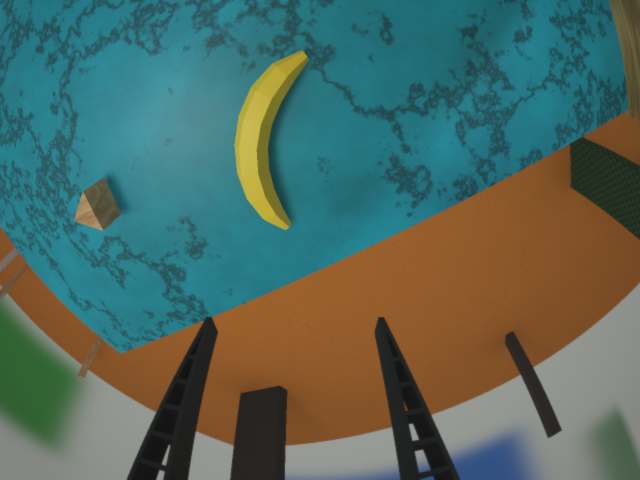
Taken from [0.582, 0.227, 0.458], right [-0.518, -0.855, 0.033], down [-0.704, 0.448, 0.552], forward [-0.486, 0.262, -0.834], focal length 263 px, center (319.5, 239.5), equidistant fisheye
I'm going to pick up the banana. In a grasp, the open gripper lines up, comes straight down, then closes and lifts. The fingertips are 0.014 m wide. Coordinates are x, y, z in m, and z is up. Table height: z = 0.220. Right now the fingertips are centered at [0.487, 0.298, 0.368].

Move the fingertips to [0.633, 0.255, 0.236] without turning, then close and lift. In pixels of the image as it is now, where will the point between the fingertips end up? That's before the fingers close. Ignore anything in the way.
[246, 56]

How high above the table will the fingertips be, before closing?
0.016 m

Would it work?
No

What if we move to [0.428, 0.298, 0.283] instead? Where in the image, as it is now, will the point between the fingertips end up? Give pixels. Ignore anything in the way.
[334, 287]

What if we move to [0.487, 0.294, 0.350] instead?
[300, 302]

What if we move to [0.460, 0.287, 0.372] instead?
[335, 350]

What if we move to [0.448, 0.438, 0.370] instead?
[195, 392]
